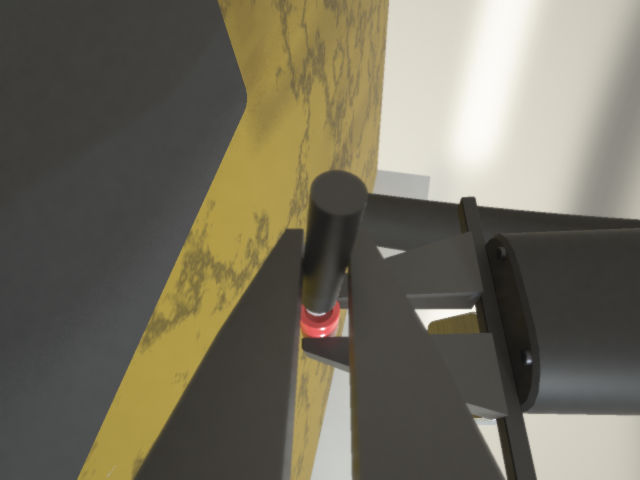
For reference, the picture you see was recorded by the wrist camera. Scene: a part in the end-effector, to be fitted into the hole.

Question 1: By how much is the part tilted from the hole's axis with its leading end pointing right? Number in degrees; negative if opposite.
-5
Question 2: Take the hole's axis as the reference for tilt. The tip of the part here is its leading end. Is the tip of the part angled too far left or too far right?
Too far left
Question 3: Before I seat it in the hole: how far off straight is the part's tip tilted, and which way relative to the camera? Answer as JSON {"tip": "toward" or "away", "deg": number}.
{"tip": "toward", "deg": 3}
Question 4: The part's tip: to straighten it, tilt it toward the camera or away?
Away, by 3°.
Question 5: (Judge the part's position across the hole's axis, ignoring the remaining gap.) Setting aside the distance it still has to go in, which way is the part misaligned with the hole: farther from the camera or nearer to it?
Nearer
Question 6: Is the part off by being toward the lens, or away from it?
Toward the lens, 1 mm.
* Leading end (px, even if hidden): (317, 303)
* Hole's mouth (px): (318, 308)
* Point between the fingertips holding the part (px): (326, 240)
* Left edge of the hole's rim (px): (304, 309)
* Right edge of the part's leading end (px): (329, 303)
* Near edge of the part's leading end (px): (317, 315)
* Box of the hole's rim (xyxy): [304, 295, 333, 322]
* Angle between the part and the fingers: 81 degrees
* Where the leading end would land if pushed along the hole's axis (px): (317, 310)
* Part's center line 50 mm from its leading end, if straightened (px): (314, 222)
